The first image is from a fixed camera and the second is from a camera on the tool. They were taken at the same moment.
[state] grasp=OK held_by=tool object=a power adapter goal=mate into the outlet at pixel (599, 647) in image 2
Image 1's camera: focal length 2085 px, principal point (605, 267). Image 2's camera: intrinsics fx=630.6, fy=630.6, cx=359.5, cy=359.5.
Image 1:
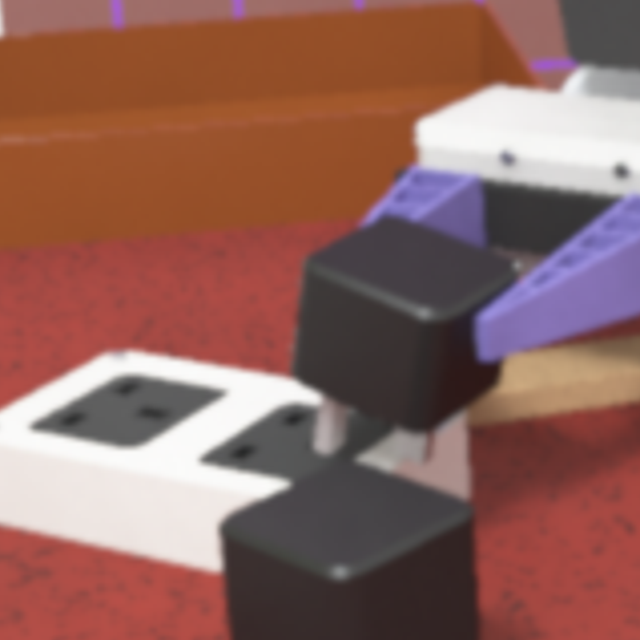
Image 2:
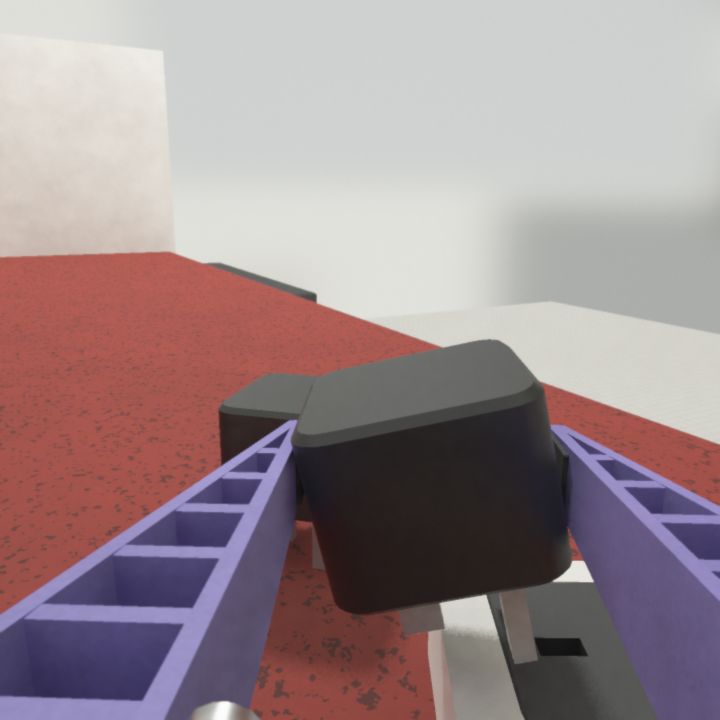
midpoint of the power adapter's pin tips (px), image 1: (386, 445)
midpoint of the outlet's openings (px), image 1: (301, 441)
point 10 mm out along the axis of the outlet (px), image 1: (298, 403)
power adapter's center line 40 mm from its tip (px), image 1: (408, 298)
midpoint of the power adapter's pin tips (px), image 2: (462, 620)
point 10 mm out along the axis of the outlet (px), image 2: (604, 602)
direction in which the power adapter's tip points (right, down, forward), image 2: [0.22, 0.95, 0.23]
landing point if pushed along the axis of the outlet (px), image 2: (461, 638)
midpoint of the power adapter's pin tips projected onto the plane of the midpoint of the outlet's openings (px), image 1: (387, 461)

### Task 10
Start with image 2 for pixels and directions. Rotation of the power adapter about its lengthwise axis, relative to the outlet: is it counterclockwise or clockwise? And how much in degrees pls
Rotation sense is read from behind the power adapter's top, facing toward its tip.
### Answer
clockwise, 1°

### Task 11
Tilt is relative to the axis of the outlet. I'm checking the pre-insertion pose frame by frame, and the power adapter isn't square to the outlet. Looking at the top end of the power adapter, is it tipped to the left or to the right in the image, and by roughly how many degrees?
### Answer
To the left, about 13°

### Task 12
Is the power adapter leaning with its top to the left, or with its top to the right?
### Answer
Top to the left

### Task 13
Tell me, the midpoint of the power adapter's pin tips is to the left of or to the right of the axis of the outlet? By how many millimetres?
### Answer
left, 25.8 mm

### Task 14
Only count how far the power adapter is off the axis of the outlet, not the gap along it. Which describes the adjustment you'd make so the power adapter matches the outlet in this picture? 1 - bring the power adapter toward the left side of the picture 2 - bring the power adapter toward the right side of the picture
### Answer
2

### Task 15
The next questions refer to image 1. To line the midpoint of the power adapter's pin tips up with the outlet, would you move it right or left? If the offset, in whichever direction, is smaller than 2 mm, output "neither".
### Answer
left

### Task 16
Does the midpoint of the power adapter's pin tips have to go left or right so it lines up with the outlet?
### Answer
left
